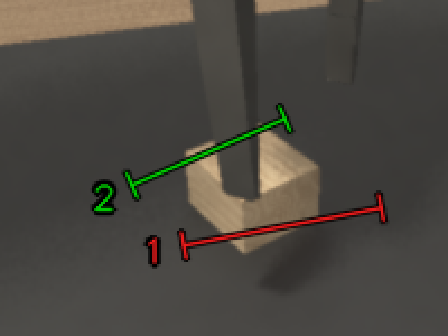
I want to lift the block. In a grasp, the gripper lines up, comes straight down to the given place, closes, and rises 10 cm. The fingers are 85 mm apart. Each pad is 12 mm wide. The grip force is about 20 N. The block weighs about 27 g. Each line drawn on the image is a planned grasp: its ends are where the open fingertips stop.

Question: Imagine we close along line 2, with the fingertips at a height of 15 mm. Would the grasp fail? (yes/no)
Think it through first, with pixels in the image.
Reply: Open fingertips: (131, 185) and (284, 118)
Way in: clear.
Between the pads: nothing. They close 3 mm to the side of it.
Answer: yes
